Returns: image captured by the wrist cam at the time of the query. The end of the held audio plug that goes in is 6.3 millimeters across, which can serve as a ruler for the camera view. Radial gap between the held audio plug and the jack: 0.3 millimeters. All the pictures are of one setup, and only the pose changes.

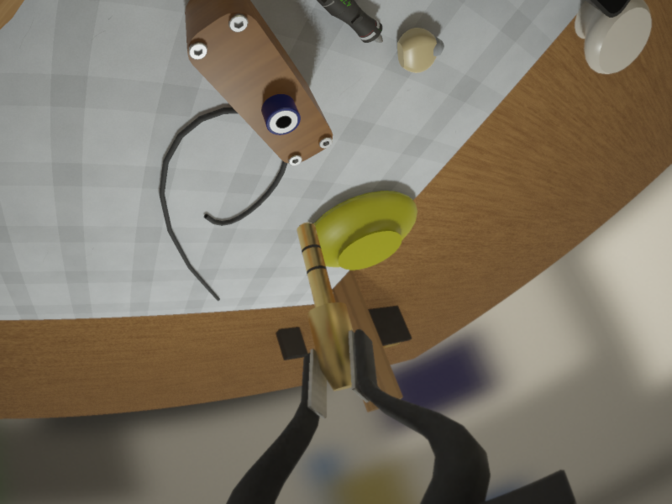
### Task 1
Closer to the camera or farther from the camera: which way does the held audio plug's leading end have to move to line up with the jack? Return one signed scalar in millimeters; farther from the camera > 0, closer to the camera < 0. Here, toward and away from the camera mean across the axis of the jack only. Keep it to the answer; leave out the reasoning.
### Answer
-1.2
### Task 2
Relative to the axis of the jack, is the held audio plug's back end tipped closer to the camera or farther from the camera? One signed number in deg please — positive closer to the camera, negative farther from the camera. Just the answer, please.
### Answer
-2
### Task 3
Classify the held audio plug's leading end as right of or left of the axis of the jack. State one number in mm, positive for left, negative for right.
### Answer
+5.8
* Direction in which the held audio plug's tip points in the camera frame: [-0.25, -0.87, 0.43]

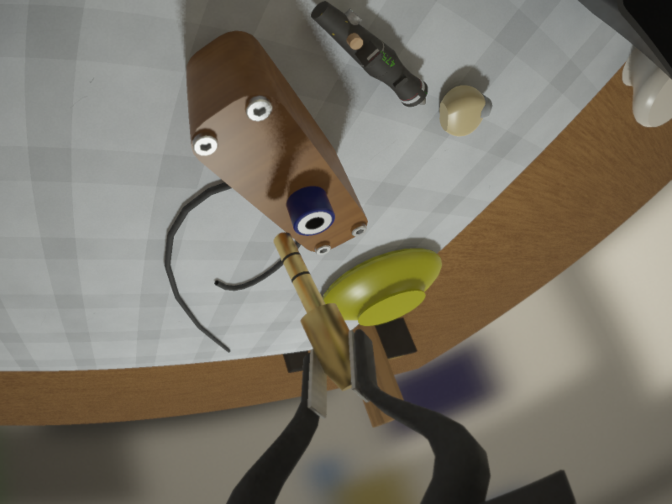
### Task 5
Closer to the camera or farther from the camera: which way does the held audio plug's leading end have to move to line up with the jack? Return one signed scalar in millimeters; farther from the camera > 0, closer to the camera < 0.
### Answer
-0.3
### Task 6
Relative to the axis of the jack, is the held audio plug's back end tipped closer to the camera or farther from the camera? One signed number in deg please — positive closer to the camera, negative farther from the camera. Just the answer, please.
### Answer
-3
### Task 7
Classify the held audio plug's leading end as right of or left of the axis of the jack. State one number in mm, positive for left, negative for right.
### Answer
+12.1
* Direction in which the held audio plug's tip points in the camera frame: [-0.44, -0.79, 0.43]

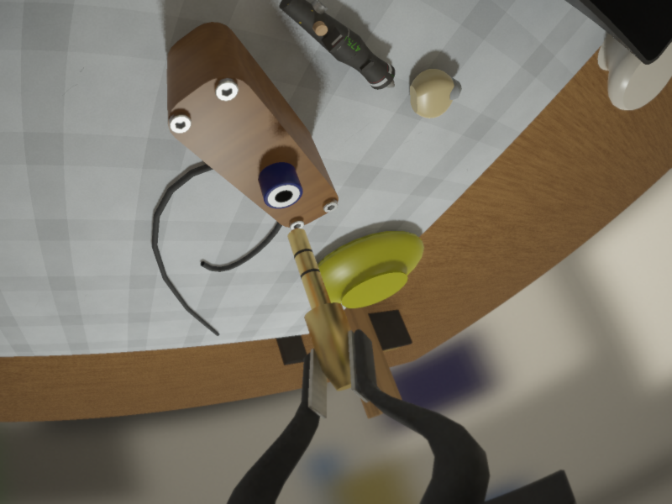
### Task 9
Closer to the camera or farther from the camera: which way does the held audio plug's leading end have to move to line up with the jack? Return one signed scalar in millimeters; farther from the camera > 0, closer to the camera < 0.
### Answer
0.0
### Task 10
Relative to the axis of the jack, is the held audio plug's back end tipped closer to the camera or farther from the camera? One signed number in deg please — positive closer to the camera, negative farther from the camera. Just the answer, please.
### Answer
0
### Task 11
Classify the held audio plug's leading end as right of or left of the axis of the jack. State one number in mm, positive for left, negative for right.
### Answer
0.0
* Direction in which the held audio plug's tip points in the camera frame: [-0.32, -0.82, 0.46]
